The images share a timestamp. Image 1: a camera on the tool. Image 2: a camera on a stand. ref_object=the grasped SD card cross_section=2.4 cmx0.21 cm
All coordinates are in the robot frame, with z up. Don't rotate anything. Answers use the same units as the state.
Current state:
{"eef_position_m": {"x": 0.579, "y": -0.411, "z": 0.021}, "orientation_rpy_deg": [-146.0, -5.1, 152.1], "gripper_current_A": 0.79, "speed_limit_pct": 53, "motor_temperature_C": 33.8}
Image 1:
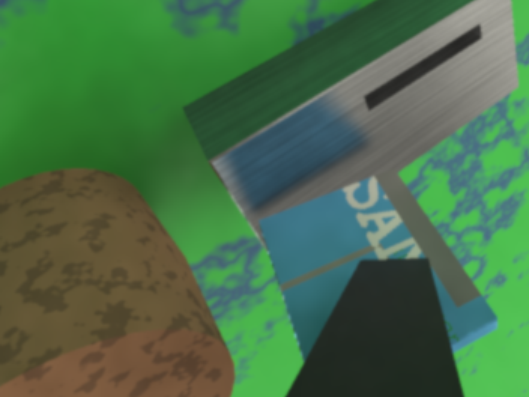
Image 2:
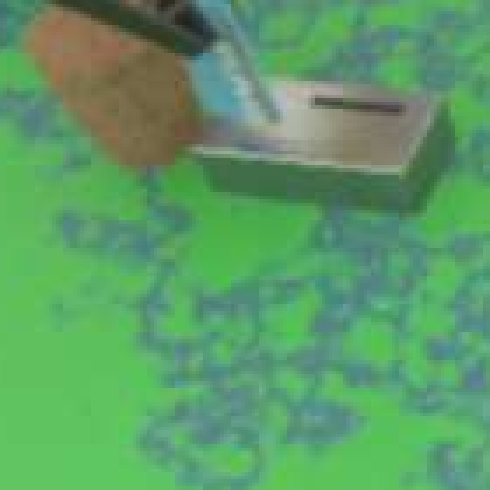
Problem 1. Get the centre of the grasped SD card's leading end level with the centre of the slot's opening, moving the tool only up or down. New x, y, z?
{"x": 0.579, "y": -0.411, "z": 0.018}
